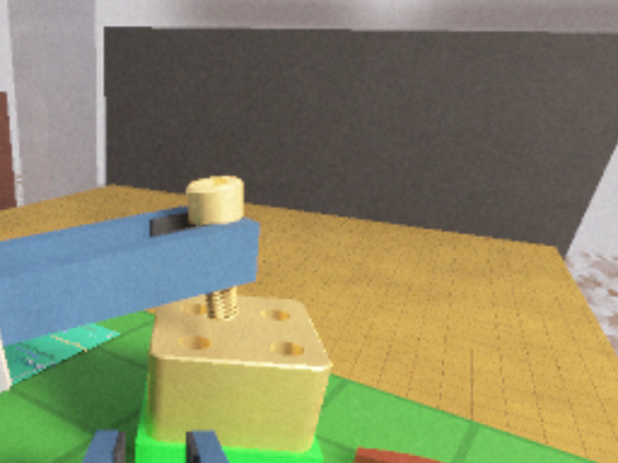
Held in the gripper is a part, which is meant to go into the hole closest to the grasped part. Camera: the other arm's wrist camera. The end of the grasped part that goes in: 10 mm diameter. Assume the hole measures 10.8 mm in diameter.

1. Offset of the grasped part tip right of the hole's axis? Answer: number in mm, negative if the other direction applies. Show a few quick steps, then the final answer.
Lower end at [222, 315], hole at [194, 342]
Gap along the axis ≈ 8.1 mm
Pushed straight in, it lands at [219, 338]
Its miss has a component of 24.2 px right
Scale that way ≈ 3.1 px/mm
Offset = 24.2 / 3.1 = 7.8 mm
So: 7.8
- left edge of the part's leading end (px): [207, 316]
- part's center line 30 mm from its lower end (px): [216, 218]
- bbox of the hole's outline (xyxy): [178, 335, 211, 349]
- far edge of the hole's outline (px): [195, 335]
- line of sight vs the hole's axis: 66°
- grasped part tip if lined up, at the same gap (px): [197, 318]
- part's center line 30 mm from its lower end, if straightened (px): [234, 217]
